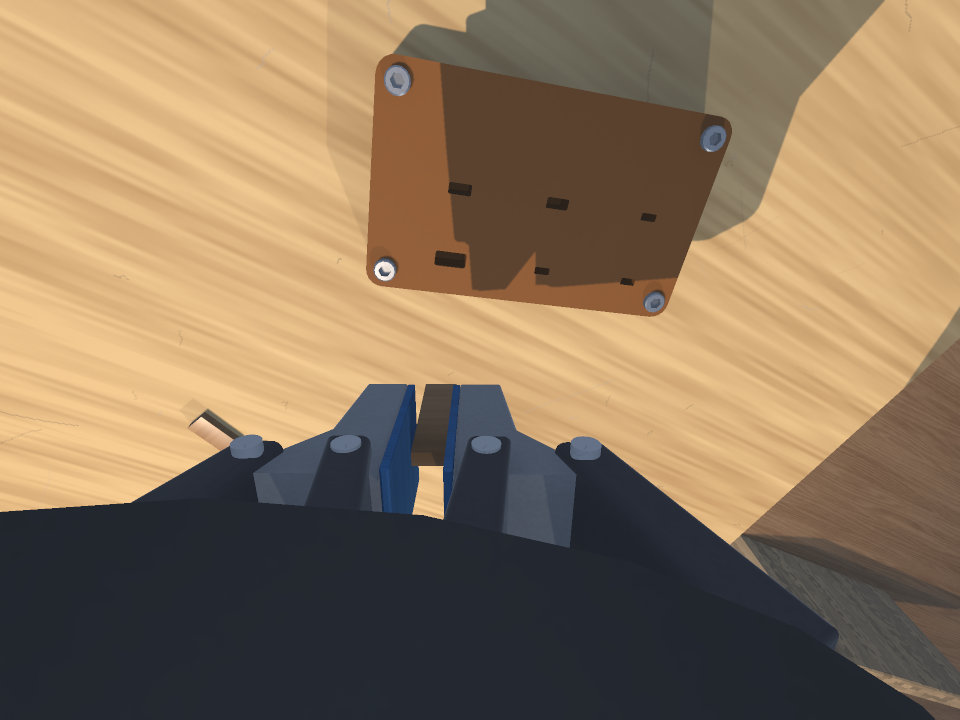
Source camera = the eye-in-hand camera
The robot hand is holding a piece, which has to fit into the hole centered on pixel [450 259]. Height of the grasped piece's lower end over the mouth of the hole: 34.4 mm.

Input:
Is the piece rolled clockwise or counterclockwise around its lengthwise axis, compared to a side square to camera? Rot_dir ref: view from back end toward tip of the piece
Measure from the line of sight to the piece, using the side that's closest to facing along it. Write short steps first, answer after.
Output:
Across its tip, its midline runs from [425, 389] to [457, 389]
Square to the camera, that would run from [426, 387] to [456, 391]
So it's rolled about 9° counterclockwise
Final answer: Counterclockwise
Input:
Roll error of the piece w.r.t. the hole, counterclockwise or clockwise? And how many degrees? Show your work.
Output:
Across its tip, its midline runs from [425, 389] to [457, 389]
Matched to the hole, that would run from [426, 387] to [456, 391]
So it's rolled about 9° counterclockwise
Final answer: Counterclockwise, 9 deg
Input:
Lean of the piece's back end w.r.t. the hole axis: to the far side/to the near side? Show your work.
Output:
If it were straight, the piece would be seen about 33° from end-on
It's seen about 27° from end-on
Its back end leans 33 - 27 = 6° to the near side, so its tip points to the far side
Final answer: Near side
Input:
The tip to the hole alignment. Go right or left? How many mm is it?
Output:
Right, 6.3 mm
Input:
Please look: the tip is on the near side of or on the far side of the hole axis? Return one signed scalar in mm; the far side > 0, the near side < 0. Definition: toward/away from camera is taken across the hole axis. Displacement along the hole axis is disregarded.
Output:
23.5
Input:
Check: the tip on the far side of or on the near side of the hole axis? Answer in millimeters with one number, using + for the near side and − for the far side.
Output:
-23.5
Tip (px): [441, 389]
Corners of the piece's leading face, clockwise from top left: [425, 384], [456, 384], [457, 395], [426, 395]
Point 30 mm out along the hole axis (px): [456, 296]
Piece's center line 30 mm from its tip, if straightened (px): [446, 467]
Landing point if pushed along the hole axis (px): [437, 332]
